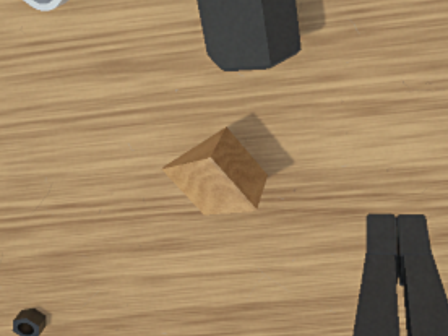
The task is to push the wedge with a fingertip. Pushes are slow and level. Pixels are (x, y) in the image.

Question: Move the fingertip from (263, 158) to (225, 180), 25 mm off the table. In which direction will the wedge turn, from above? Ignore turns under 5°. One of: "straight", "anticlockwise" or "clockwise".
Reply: straight
